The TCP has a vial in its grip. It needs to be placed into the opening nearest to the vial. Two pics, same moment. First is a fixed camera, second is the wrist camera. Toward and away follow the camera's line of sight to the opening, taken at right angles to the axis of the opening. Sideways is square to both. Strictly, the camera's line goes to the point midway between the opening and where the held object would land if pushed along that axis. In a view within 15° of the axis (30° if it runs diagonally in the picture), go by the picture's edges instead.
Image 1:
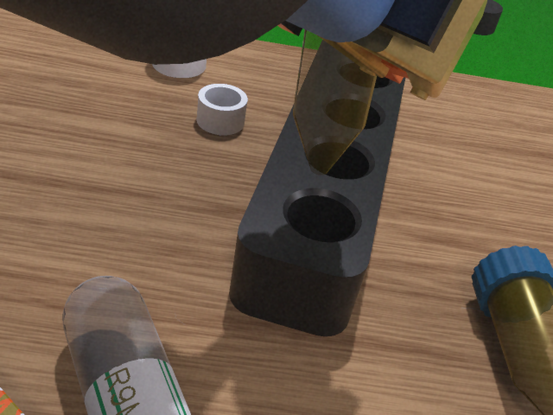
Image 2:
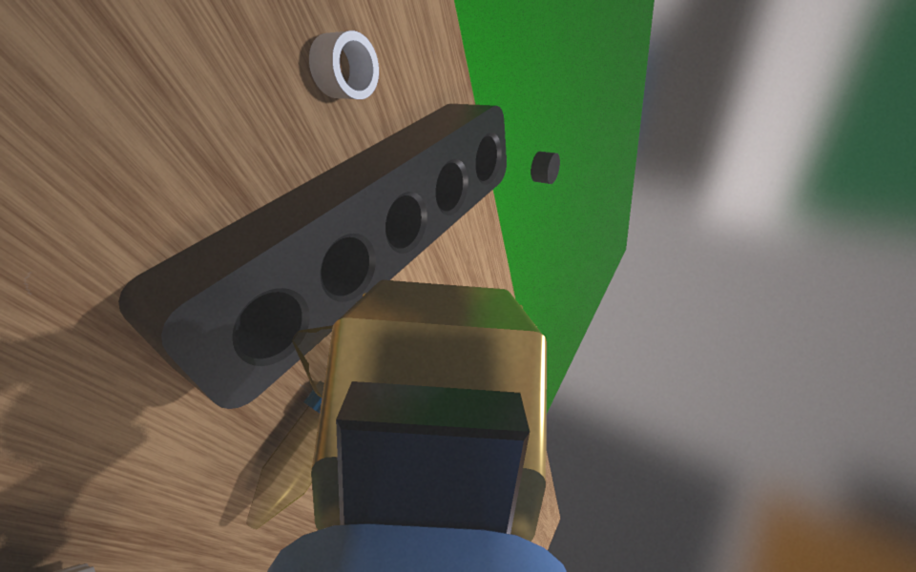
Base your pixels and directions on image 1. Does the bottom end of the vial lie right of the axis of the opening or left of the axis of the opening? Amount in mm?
Left, 4.9 mm
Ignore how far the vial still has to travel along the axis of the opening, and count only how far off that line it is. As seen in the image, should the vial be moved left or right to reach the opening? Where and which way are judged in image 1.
Right
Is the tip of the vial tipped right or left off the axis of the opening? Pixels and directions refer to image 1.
Right
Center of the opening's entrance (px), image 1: [322, 214]
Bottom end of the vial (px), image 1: [319, 169]
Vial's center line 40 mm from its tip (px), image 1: [338, 67]
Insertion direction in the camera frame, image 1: [-0.14, 0.74, 0.65]
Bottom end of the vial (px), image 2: [300, 338]
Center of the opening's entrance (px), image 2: [274, 327]
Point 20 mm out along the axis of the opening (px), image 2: [308, 346]
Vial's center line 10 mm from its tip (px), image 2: [320, 348]
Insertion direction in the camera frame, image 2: [-0.82, -0.27, 0.50]
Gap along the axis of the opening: 20.0 mm
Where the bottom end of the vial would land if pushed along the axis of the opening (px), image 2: [266, 319]
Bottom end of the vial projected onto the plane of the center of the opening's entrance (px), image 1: [309, 212]
